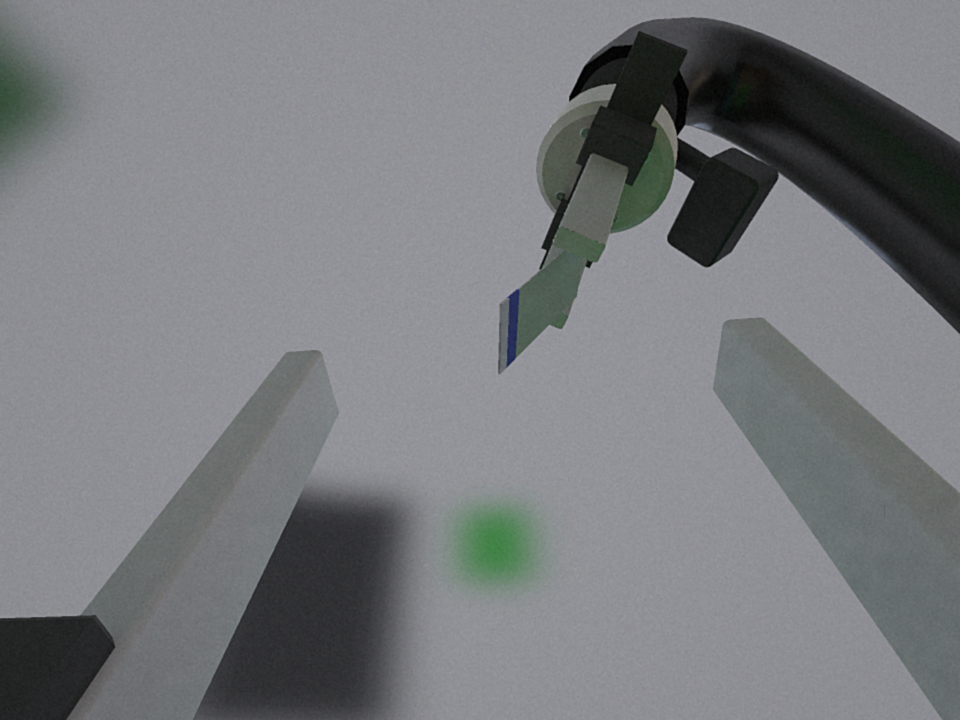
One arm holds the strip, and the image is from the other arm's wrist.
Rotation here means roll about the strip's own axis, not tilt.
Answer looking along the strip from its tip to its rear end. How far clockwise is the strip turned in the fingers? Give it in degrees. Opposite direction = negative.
-16.6
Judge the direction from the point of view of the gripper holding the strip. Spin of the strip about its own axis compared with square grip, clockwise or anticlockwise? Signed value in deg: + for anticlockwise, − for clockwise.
-16.6
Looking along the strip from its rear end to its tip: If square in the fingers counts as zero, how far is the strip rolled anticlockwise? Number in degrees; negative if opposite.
-16.6
